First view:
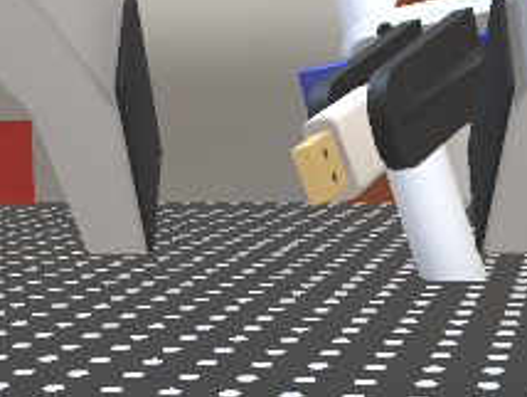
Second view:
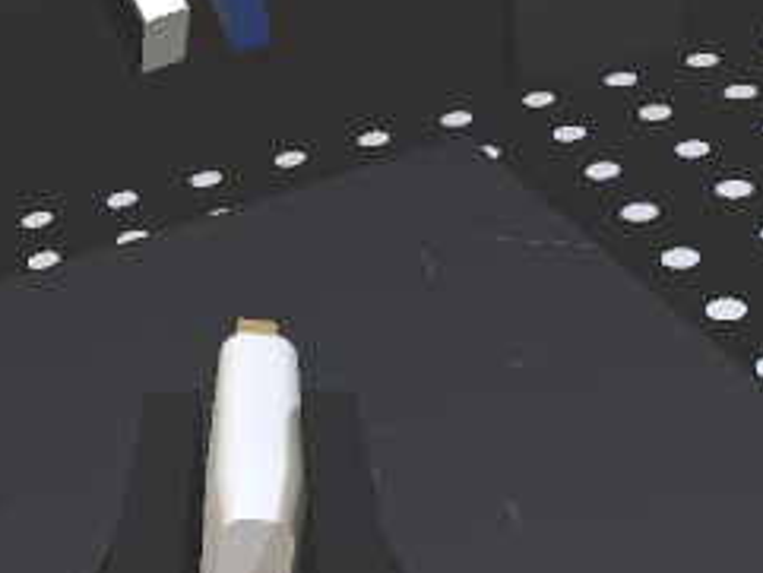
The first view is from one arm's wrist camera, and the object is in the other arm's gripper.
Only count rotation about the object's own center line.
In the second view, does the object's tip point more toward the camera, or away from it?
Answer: Away
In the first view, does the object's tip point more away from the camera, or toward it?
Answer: Toward
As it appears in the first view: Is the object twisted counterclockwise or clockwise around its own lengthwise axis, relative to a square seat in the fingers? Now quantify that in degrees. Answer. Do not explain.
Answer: 7° counterclockwise
